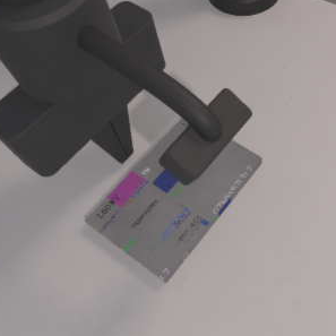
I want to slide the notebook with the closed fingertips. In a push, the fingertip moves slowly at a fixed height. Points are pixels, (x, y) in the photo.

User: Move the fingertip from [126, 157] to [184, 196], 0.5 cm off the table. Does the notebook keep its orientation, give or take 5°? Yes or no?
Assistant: Yes
